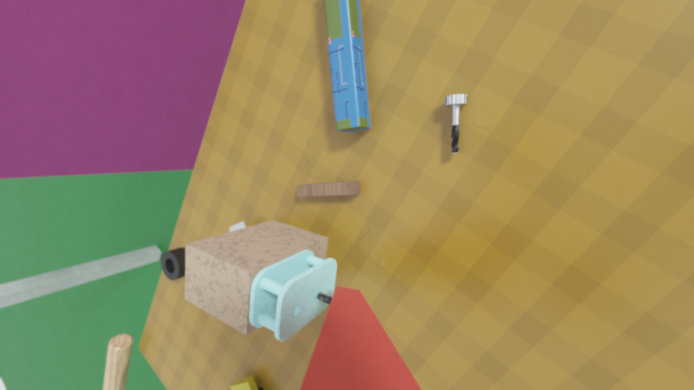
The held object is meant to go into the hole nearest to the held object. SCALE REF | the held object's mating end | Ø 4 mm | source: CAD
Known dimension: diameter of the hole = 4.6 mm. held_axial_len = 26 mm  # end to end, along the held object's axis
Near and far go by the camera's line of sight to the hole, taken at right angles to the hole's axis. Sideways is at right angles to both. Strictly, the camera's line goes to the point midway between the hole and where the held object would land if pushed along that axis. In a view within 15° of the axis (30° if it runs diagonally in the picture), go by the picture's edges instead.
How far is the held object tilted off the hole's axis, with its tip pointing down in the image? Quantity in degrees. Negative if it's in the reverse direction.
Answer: -4
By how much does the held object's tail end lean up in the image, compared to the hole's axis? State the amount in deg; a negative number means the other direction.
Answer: -4
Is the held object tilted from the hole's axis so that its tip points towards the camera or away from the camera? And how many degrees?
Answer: Hard to tell from this view: somewhere between 30° towards and 3° away. A closer look or another angle would help.
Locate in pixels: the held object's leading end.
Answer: (319, 294)
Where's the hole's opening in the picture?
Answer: (318, 295)
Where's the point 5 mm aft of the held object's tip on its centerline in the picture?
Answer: (327, 299)
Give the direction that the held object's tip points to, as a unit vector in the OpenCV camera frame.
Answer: [-0.85, -0.29, 0.43]
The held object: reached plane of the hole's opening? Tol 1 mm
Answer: Yes
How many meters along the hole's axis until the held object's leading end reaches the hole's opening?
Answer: 0.0003 m
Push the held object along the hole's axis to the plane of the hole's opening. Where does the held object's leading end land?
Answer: (318, 294)
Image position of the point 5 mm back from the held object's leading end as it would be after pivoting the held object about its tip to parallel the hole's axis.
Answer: (327, 298)
